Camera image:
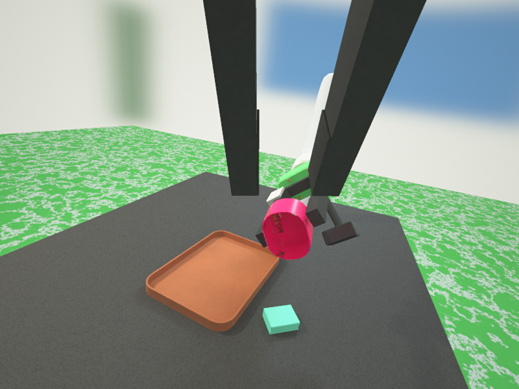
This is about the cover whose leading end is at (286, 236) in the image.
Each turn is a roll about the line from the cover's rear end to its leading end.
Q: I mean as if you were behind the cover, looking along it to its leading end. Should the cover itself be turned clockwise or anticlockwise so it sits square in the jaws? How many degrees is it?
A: Clockwise, 18 degrees
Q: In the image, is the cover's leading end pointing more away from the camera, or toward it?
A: Toward
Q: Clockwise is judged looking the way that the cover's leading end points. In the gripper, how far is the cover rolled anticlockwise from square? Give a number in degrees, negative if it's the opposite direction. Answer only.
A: 18
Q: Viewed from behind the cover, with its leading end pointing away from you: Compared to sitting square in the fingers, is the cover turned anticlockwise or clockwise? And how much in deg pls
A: Anticlockwise, 18 degrees
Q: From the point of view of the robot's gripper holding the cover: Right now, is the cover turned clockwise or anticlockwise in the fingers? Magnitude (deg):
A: Anticlockwise, 18 degrees
